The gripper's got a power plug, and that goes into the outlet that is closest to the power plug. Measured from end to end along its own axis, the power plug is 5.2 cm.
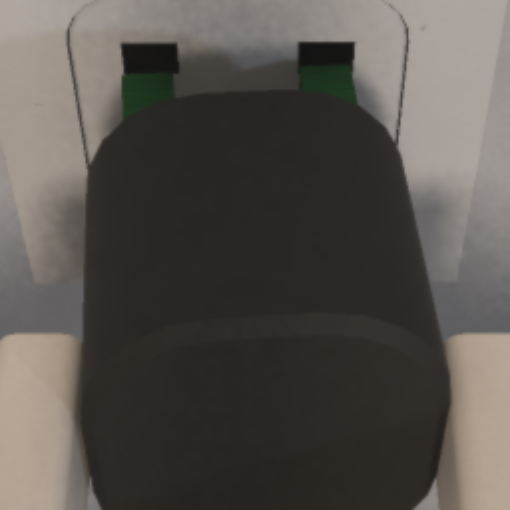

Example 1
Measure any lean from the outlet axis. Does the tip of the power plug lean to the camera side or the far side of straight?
It leans to the far side, by 3°.
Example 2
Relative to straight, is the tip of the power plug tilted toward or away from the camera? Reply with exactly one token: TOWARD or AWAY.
AWAY
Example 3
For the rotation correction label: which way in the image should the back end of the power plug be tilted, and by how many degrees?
Left, 4°
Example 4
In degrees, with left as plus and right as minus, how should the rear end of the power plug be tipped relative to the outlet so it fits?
+4°
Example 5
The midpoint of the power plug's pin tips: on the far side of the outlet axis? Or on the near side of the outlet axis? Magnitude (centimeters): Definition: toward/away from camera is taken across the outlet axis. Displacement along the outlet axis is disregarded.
0.17 cm to the far side
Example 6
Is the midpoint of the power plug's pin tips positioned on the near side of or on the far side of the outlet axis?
Far side
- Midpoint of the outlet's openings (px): (239, 117)
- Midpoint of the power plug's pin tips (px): (237, 141)
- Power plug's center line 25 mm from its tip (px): (250, 275)
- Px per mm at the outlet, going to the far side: 6.0
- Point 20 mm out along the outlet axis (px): (238, 227)
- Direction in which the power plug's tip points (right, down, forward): [-0.07, -0.78, 0.62]
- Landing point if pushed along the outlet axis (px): (238, 127)
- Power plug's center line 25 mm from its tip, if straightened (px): (235, 283)
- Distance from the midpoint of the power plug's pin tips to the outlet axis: 0.17 cm
